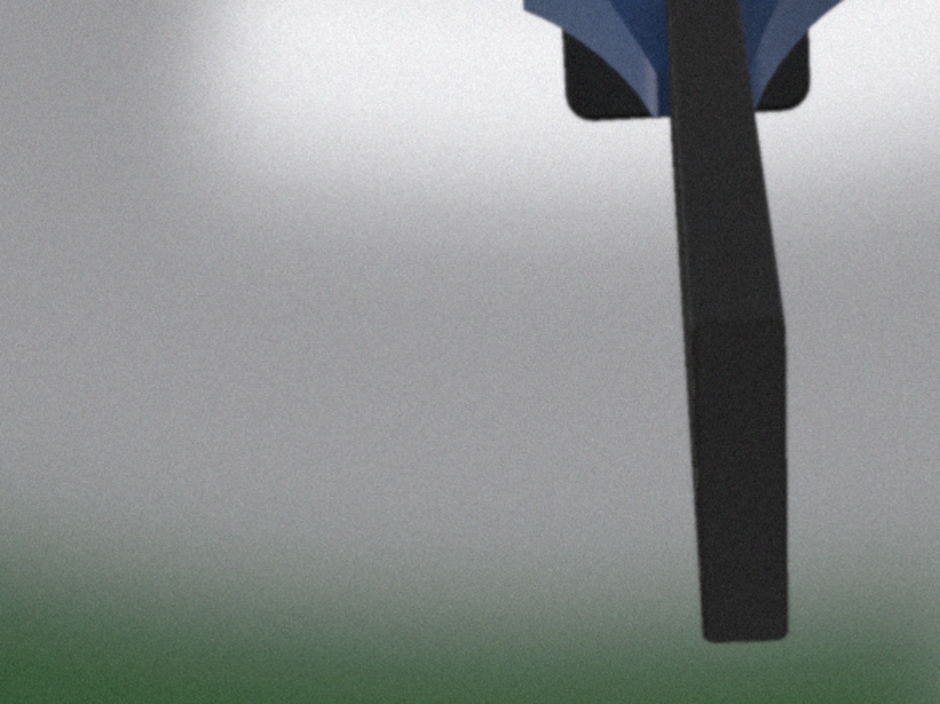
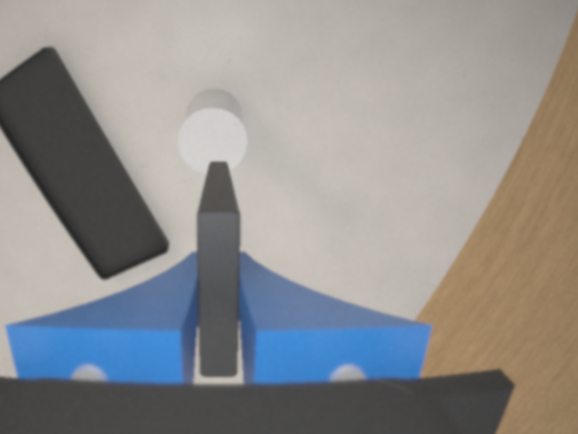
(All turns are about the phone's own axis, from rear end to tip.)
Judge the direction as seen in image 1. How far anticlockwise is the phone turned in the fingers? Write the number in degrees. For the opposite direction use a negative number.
0

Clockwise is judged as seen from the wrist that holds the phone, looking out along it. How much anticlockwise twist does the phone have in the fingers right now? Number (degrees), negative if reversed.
0

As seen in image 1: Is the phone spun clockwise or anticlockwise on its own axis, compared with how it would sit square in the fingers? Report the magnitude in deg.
0°
